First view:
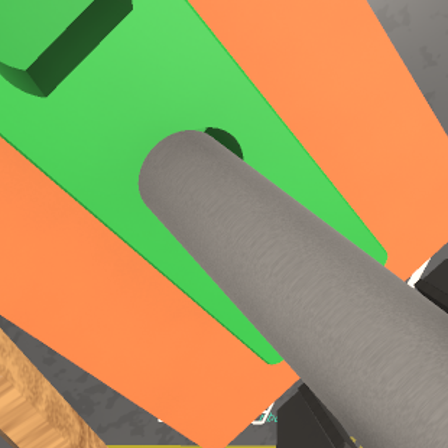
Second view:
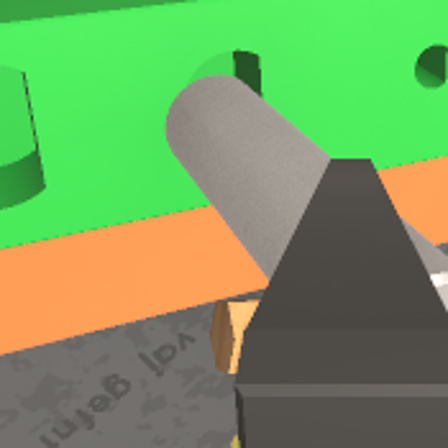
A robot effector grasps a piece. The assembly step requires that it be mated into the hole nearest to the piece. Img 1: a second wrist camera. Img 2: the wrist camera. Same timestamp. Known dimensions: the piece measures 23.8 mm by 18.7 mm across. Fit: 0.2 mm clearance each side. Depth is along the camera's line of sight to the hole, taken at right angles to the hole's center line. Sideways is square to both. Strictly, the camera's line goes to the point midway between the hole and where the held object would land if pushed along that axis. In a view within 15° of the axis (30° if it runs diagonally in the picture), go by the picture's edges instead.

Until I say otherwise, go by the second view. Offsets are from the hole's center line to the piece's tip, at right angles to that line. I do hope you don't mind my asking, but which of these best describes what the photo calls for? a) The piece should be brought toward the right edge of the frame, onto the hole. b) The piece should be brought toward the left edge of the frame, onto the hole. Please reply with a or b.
a
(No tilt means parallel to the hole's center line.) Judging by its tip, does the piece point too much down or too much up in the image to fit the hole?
down
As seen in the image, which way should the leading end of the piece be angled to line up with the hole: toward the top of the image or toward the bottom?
top
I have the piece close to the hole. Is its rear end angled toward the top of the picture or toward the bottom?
Top
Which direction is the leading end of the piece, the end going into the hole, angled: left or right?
left
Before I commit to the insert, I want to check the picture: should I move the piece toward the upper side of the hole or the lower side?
Move it toward the upper side in the picture.
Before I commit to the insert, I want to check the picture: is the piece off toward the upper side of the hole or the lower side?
It's off toward the lower side in the picture.
